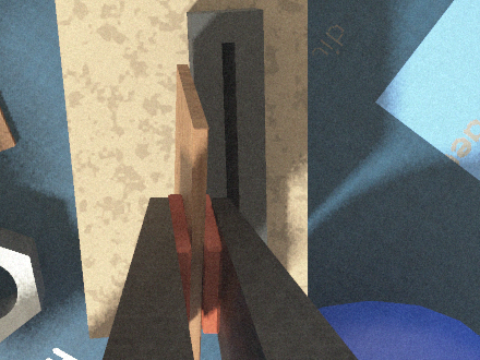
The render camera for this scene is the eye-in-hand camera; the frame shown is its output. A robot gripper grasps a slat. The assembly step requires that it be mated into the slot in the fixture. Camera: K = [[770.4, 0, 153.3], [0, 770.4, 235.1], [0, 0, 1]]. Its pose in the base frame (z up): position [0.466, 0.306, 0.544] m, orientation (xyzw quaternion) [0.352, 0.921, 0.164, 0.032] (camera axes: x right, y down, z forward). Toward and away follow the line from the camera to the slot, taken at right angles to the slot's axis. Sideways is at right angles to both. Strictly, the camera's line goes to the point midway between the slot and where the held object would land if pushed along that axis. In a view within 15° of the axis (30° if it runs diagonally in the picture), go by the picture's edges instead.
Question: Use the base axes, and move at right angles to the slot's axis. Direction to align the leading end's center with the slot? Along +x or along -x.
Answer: -x

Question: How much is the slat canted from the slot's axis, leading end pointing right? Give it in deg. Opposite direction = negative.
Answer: 4

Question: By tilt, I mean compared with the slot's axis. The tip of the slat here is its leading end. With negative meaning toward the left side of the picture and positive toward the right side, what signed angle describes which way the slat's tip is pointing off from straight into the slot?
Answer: +4°

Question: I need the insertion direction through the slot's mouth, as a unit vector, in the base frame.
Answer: [0.00, 0.00, -1.00]

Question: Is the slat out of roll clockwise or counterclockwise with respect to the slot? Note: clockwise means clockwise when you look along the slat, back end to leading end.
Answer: clockwise

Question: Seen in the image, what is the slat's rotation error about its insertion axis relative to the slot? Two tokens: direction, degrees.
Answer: clockwise 4

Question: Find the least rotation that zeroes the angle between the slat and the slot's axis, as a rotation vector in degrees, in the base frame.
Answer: [2, -5, 0]

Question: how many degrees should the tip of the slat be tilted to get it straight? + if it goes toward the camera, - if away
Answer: -4°

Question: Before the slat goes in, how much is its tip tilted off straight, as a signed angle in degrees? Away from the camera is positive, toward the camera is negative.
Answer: -4°
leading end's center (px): x=179, y=194
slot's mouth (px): x=232, y=175
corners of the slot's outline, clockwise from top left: x=221, y=43, x=234, y=42, x=242, y=293, x=230, y=294
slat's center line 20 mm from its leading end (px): x=186, y=236
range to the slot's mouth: 15.2 cm
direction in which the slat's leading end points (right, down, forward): [-0.03, -0.40, 0.91]
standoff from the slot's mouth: 2 mm
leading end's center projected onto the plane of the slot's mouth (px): x=178, y=191
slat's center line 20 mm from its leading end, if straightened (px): x=189, y=227
